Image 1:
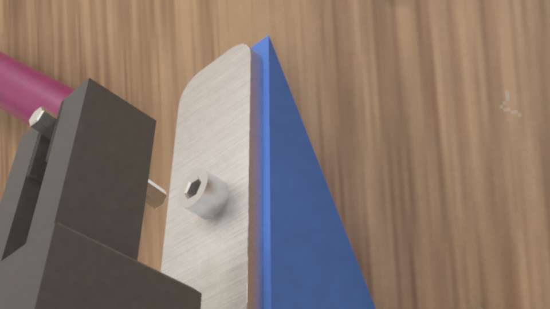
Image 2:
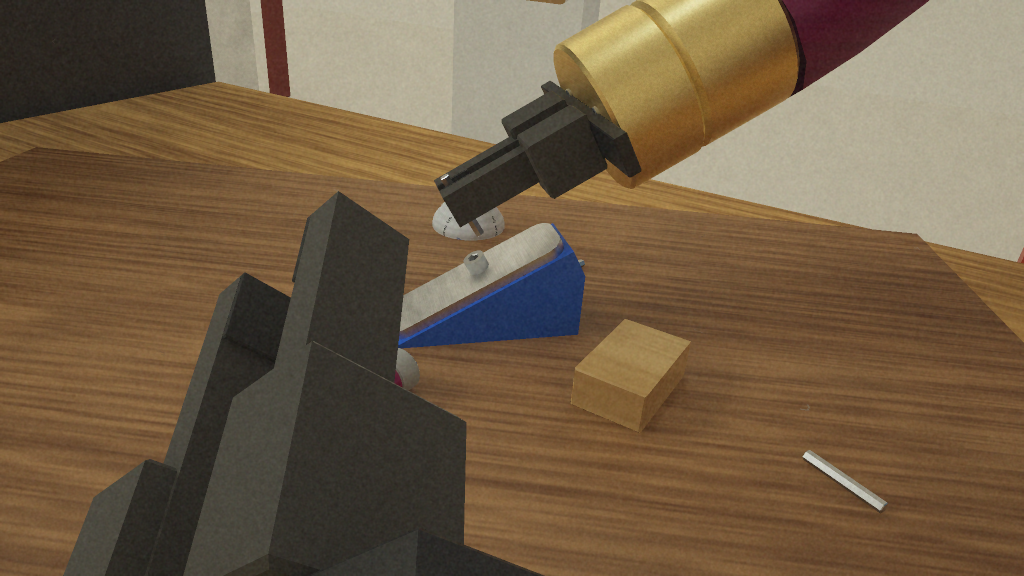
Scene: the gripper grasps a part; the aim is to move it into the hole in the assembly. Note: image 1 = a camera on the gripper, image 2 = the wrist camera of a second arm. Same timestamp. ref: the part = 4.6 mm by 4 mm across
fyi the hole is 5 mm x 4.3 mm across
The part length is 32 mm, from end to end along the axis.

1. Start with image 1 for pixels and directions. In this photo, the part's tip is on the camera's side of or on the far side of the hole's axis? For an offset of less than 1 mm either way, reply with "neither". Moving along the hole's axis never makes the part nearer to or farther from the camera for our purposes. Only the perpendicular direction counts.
Camera's side
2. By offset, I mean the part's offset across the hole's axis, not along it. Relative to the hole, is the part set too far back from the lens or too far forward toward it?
Too far forward toward the lens, 6 mm.
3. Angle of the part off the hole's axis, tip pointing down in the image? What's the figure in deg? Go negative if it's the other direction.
5
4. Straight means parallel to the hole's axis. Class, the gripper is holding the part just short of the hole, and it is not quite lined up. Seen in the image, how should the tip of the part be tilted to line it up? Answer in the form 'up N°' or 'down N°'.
up 5°
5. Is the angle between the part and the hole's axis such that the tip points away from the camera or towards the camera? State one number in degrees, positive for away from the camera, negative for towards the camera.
1
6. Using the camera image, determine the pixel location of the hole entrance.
(192, 187)
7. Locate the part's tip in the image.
(160, 200)
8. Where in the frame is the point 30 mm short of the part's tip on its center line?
(45, 122)
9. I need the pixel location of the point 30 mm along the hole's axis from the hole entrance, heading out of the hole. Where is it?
(82, 124)
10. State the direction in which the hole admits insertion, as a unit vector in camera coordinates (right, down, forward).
[0.68, 0.46, 0.57]
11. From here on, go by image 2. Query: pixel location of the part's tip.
(480, 233)
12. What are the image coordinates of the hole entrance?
(473, 257)
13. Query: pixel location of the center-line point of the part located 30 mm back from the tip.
(446, 180)
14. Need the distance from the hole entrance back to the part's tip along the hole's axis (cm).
0.9 cm
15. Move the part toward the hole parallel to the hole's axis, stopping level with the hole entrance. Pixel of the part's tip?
(488, 248)
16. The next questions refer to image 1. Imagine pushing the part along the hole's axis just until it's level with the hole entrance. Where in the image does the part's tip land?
(191, 216)
